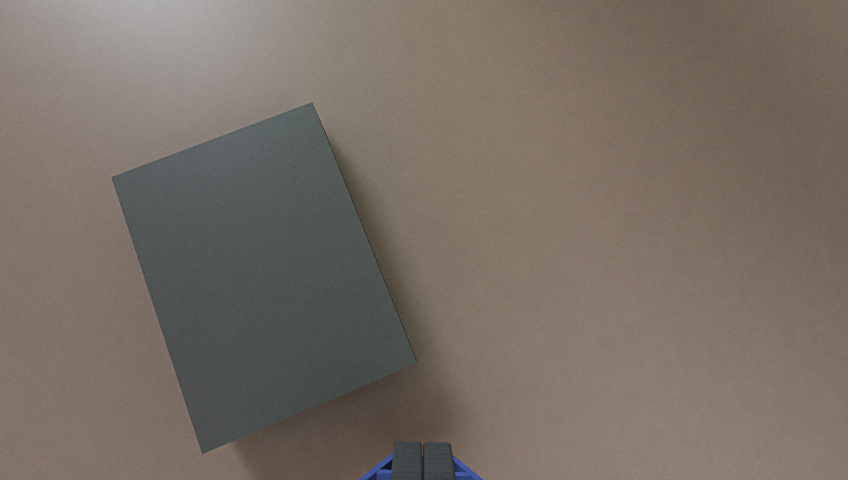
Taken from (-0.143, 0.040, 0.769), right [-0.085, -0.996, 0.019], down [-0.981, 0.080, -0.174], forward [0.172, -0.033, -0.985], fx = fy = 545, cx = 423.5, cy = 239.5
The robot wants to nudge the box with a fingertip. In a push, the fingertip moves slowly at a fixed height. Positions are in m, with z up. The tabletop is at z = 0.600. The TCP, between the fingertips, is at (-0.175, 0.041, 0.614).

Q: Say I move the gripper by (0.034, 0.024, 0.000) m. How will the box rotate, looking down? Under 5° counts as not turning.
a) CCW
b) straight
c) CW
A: b
